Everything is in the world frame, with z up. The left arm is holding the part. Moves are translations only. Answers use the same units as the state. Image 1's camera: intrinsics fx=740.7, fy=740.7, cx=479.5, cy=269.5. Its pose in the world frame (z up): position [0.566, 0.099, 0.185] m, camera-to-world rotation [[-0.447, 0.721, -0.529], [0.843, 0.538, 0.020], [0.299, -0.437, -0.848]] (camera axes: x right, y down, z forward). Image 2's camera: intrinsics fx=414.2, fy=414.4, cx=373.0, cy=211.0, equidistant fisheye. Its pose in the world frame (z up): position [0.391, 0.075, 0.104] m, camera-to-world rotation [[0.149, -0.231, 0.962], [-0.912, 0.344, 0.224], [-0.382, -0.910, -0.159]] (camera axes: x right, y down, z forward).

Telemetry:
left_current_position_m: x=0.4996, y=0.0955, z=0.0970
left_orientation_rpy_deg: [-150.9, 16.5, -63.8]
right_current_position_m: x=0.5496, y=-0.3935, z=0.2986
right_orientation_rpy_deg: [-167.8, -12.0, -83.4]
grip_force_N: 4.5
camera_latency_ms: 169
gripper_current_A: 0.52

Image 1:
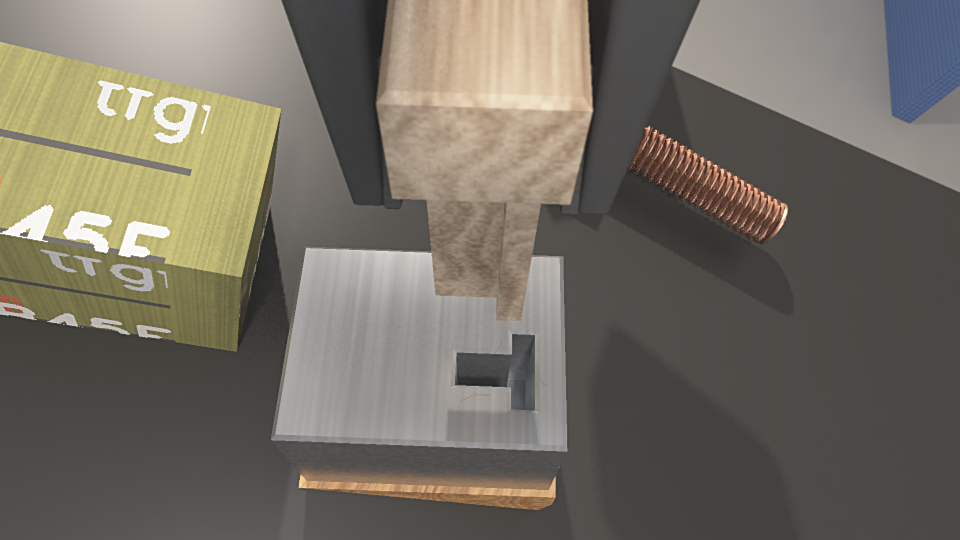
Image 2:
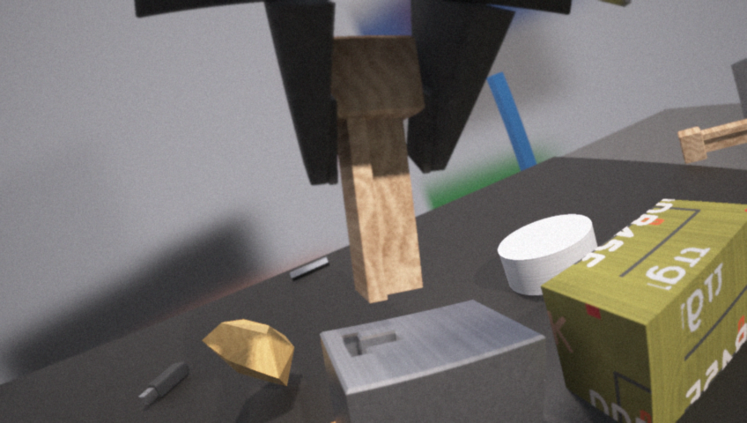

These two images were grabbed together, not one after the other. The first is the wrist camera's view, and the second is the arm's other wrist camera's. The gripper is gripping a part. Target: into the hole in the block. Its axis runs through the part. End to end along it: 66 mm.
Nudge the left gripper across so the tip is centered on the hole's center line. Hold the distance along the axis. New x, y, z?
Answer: x=0.5077, y=0.1038, z=0.0982

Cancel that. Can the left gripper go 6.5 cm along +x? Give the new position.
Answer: x=0.5646, y=0.0955, z=0.0970

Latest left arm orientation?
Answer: [-150.9, 16.5, -63.8]
